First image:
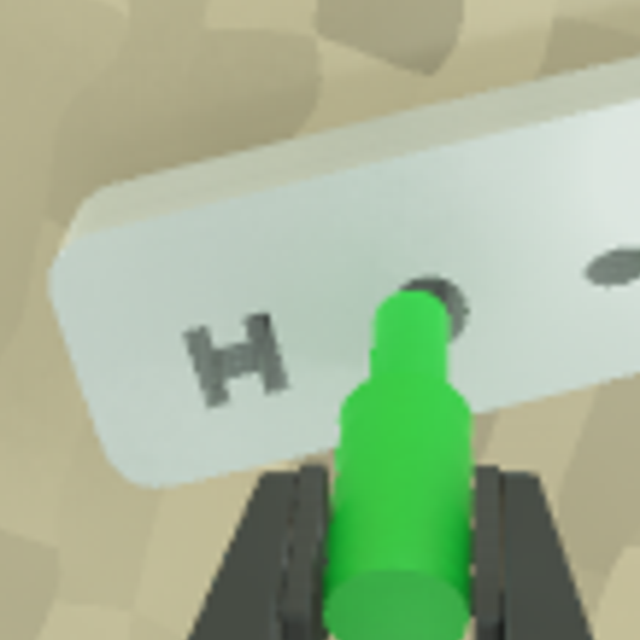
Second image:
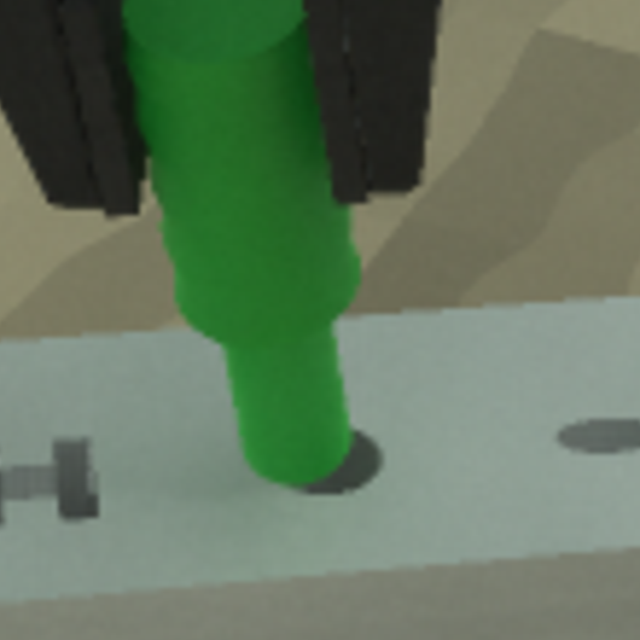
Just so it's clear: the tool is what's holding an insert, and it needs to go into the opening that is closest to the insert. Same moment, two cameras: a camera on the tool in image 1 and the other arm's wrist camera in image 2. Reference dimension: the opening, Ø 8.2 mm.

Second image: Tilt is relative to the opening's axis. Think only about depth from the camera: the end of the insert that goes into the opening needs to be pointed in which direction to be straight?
Toward the camera
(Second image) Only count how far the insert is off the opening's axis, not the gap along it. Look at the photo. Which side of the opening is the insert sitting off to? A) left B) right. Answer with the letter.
A
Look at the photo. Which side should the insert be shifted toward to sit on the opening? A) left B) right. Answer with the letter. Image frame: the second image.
B
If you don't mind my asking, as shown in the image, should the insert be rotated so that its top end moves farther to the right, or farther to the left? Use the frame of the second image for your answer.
Its top end should move 7° farther to the right.
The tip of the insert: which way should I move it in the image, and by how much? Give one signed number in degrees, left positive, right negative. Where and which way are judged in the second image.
7°
